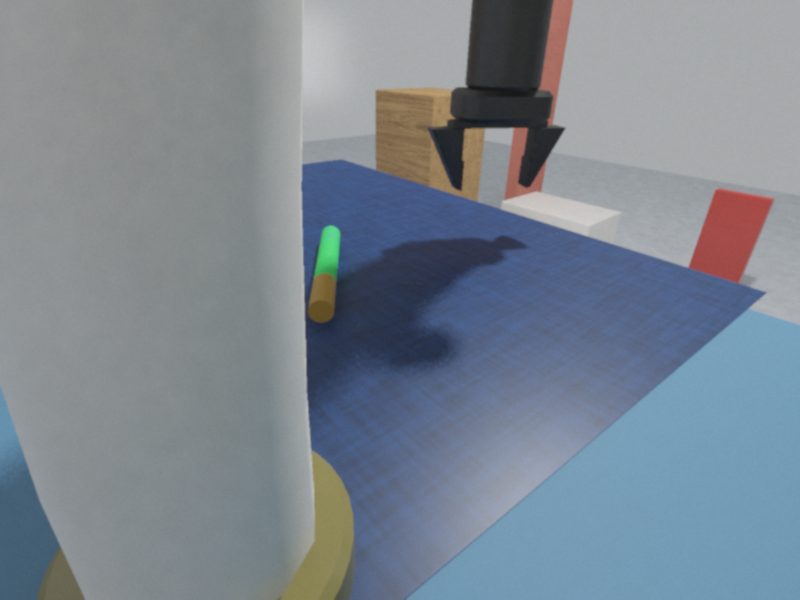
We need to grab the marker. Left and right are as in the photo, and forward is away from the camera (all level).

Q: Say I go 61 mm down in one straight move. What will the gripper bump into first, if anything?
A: The table
